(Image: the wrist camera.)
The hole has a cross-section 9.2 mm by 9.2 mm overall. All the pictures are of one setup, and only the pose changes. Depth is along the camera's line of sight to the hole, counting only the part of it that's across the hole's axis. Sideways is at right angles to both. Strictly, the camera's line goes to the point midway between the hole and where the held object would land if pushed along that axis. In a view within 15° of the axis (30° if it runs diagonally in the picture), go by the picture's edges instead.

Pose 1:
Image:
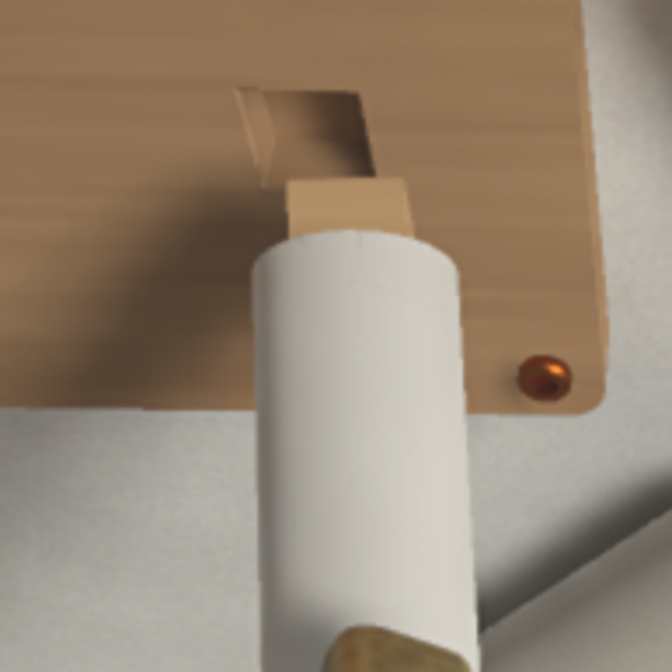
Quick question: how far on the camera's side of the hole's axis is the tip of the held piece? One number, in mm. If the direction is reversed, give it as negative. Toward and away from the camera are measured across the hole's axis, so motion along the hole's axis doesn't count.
+1.7

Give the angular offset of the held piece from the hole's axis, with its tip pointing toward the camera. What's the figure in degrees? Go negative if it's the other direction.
+12.5

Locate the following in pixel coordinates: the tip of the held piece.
(353, 210)

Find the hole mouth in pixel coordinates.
(309, 142)

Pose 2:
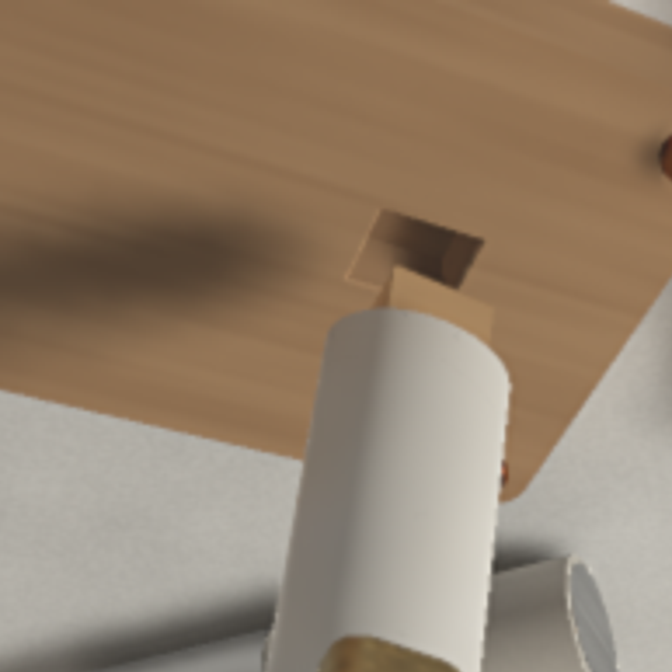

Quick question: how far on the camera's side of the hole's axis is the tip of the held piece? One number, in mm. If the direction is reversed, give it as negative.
+4.4

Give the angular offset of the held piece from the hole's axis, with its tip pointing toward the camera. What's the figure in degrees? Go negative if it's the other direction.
-4.0

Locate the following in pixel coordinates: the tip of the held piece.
(425, 317)

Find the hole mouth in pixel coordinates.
(414, 260)

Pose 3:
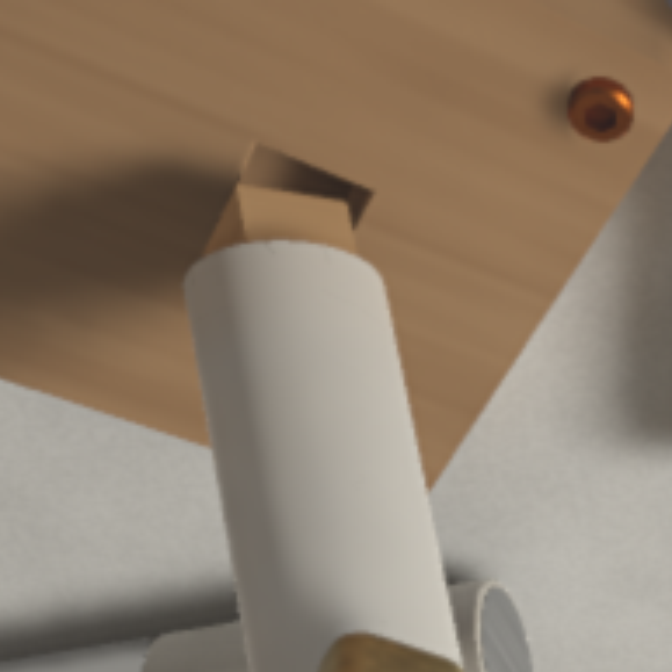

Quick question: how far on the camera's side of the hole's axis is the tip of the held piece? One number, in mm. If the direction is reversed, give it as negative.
+0.4

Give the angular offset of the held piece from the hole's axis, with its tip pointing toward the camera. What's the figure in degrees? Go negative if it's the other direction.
+9.6

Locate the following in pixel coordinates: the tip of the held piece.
(273, 224)

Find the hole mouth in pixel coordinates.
(294, 209)

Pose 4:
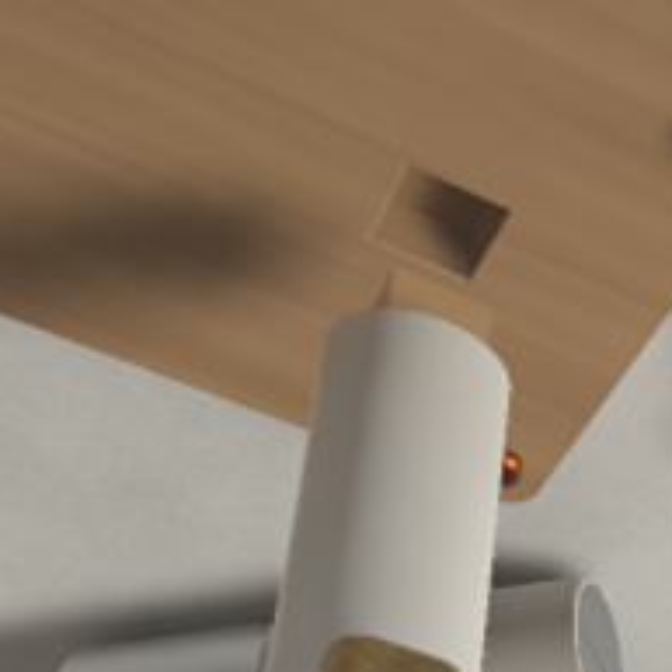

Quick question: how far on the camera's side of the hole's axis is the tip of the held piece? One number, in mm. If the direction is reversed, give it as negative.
0.0

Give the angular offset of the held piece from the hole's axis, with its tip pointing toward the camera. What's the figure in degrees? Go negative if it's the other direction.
0.0

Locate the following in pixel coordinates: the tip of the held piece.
(425, 317)

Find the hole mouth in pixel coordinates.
(438, 225)
